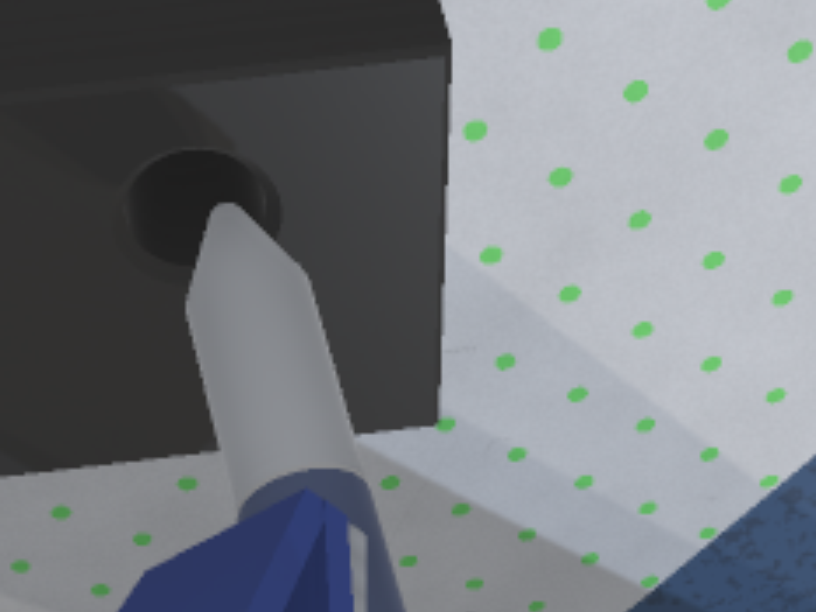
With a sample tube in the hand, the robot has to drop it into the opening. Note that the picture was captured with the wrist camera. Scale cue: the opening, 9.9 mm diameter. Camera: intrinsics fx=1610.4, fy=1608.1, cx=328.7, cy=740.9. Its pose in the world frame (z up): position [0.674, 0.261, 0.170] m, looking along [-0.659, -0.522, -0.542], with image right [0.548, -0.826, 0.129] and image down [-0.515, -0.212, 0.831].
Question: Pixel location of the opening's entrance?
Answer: [197, 219]

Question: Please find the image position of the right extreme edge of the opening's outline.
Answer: [267, 210]

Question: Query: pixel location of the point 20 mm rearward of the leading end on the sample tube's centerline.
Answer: [288, 451]

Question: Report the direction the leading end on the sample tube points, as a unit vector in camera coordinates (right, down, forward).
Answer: [-0.23, -0.88, 0.41]

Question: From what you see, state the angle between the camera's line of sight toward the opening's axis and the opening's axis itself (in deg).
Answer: 39°

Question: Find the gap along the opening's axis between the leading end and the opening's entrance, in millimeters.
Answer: 1.7 mm

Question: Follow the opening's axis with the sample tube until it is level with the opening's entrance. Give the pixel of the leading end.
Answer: [223, 198]

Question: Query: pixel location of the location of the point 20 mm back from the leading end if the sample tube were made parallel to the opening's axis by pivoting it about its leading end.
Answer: [256, 427]

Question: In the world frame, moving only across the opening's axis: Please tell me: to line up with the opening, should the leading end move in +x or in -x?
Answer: -x

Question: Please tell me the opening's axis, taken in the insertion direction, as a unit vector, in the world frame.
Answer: [0.00, 0.00, -1.00]

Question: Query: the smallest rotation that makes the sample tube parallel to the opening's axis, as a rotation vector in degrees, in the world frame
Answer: [-9, 3, 0]

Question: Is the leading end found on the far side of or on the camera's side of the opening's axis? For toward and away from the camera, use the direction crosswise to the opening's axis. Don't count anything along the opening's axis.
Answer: camera's side

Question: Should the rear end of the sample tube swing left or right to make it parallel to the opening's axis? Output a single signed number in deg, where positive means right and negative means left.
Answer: -5

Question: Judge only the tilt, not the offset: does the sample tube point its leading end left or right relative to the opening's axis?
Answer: left

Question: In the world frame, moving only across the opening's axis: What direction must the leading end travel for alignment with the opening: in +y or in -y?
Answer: +y

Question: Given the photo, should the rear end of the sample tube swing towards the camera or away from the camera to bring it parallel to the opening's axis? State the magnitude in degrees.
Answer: towards, 8°
